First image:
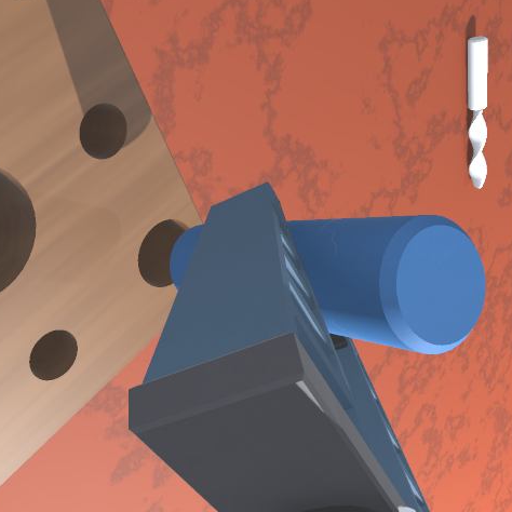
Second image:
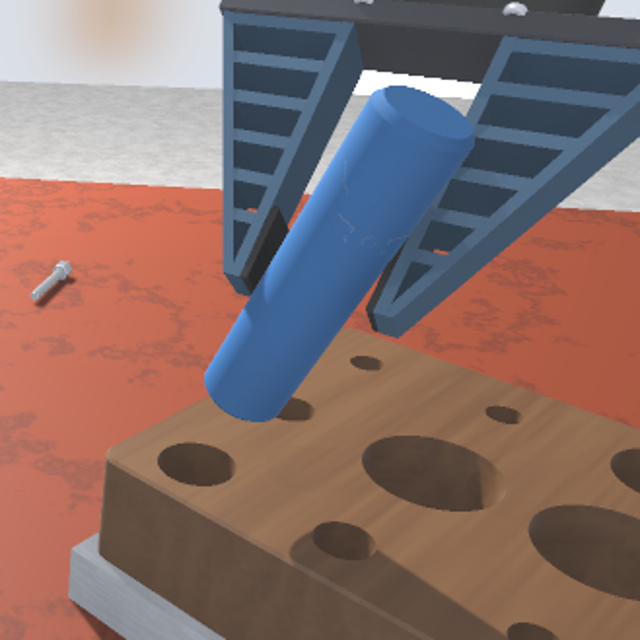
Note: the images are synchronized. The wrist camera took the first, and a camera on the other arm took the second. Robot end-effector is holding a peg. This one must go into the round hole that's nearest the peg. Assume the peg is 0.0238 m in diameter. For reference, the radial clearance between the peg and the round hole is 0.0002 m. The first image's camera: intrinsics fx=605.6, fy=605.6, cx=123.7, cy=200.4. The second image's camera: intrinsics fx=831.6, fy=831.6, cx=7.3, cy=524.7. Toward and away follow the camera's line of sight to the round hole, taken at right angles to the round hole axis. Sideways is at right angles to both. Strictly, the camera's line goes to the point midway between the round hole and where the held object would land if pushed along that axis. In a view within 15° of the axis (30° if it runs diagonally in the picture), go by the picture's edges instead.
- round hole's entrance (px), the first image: (166, 253)
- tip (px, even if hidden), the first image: (203, 264)
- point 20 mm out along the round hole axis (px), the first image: (205, 271)
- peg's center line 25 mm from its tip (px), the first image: (249, 268)
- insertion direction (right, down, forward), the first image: [-0.55, -0.22, 0.80]
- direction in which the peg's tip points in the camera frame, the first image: [-0.36, 0.06, 0.93]
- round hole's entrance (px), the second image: (196, 463)
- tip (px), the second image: (240, 395)
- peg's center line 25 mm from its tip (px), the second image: (284, 328)
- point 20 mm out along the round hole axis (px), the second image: (206, 407)
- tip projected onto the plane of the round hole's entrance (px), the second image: (225, 471)
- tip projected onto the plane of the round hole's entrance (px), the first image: (151, 240)

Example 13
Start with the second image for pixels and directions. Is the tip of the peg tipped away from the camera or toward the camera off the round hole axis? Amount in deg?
away, 10 degrees

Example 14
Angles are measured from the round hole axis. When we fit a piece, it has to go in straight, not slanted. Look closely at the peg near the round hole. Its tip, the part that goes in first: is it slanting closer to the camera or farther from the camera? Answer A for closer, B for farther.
B

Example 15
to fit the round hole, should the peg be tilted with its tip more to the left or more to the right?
right

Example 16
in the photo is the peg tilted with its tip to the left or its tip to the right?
left

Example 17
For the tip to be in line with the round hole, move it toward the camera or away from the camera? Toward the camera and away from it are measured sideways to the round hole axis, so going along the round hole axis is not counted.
away

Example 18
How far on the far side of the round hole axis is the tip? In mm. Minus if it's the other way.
-2.0

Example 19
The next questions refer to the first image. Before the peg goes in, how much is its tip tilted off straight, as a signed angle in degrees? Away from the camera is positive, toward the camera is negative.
+19°
